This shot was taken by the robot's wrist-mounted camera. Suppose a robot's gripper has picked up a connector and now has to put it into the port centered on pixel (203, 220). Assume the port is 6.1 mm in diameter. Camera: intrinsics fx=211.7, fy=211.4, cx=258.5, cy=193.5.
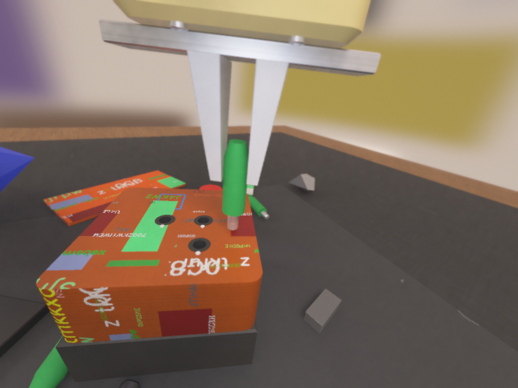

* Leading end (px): (232, 228)
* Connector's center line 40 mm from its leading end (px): (236, 153)
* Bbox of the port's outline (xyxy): [197, 217, 209, 223]
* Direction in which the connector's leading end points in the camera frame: [-0.11, 0.88, 0.46]
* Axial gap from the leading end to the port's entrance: 1.3 mm
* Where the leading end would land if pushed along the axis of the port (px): (232, 230)
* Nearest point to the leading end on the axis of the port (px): (203, 218)

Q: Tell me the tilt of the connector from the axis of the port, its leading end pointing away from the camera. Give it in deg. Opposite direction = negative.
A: 1

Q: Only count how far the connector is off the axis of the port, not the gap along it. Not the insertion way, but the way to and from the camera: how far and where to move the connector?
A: 9.0 mm farther from the camera

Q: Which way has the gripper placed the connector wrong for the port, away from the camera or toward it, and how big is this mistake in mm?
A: Toward the camera, 9.0 mm.
